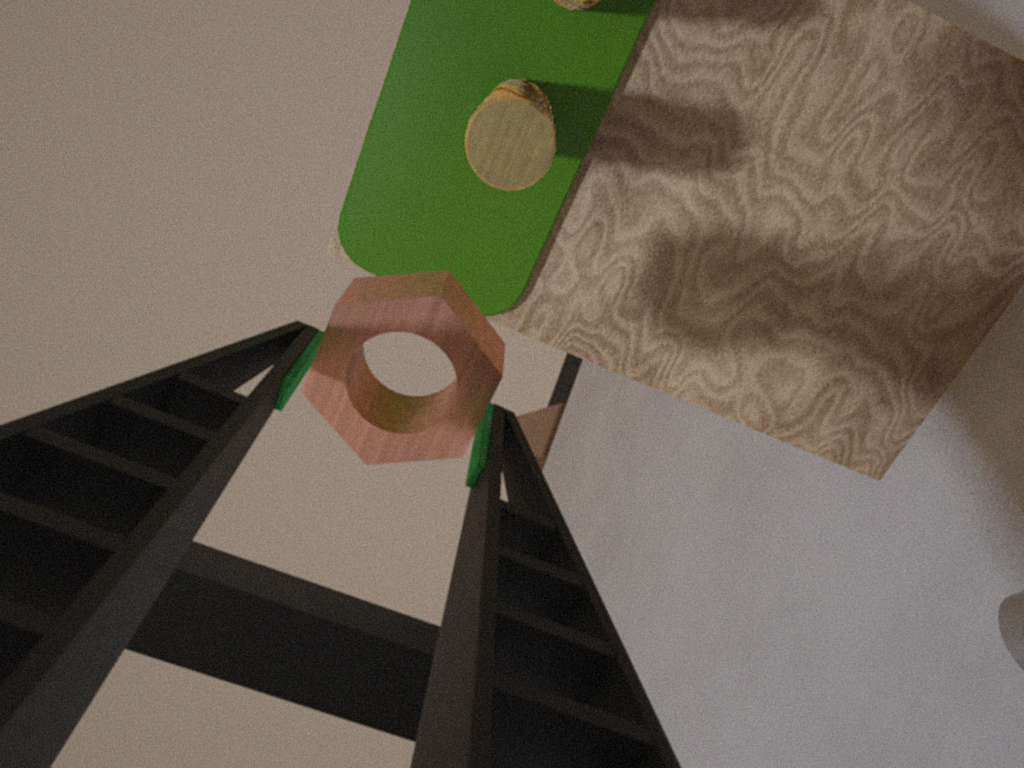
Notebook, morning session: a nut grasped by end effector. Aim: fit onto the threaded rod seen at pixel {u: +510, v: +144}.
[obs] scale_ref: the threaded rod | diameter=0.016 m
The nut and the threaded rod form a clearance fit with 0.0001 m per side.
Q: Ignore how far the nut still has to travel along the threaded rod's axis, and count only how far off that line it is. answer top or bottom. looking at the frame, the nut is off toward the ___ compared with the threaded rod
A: bottom
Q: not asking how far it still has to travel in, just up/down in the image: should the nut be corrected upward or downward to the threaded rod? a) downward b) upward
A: b
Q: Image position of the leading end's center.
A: (414, 350)
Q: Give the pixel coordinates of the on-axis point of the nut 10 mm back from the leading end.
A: (405, 374)
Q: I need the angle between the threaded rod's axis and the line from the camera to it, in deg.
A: 7 degrees
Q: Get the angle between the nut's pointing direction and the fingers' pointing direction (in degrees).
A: 4 degrees
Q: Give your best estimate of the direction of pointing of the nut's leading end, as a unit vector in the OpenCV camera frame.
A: [0.01, -0.41, 0.91]
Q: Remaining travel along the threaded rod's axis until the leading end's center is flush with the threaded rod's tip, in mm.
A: Can't tell exactly when looking along the axis: roughly 12 to 26 mm. A look from the side would settle it.
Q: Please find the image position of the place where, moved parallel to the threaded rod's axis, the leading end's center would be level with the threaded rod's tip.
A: (429, 310)
